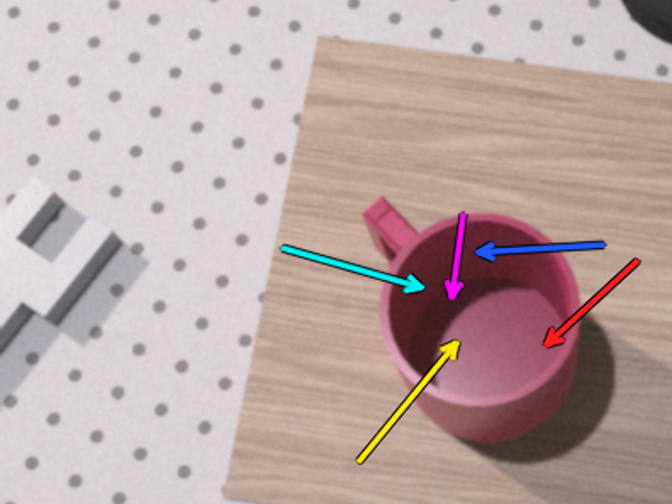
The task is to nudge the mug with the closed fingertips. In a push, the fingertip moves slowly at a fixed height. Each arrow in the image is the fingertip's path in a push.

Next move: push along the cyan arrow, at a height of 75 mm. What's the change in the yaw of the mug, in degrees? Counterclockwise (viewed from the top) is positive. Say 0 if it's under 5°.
0
